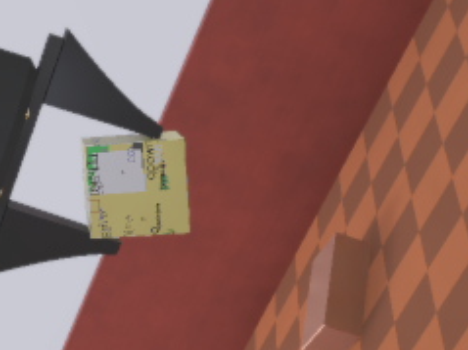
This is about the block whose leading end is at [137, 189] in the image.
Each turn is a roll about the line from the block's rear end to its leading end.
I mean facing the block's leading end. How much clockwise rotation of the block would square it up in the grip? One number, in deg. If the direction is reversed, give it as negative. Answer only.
23
